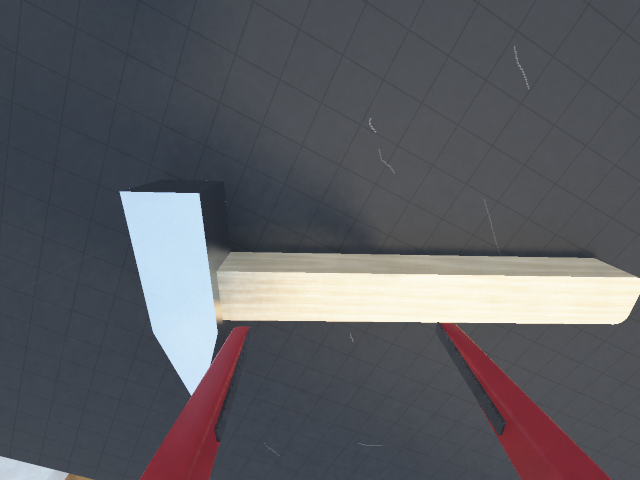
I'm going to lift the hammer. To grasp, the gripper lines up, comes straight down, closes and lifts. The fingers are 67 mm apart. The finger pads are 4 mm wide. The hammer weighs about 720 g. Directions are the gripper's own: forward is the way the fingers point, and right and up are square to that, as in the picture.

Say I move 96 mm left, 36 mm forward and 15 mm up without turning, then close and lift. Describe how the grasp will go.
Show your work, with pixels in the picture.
Open fingertips: (59, 255) and (204, 253)
Their height above the table: 18 mm
Way in: a finger hits the hammer at (192, 260).
Answer: A finger hits the hammer on the way in.

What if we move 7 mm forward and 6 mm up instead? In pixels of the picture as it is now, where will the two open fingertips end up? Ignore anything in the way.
(254, 304) and (428, 301)

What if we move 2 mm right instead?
(258, 330) and (440, 326)
